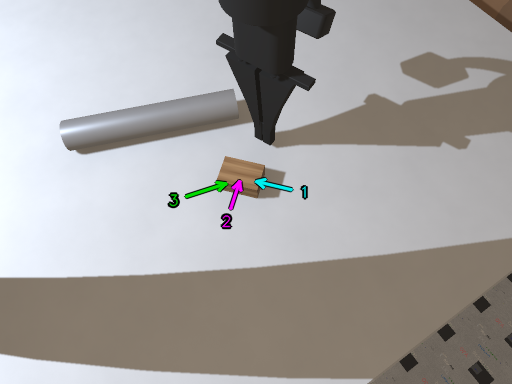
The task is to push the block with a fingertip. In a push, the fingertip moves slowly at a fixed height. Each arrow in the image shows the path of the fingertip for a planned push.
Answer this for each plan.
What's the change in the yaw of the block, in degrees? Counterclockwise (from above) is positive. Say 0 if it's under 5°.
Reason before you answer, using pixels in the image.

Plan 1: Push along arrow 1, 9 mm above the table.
Center of mass: (241, 177)
Path: (291, 189) to (256, 181)
The line of the push goes through the center of mass.
That leaves almost no lever to turn it.
Answer: 0
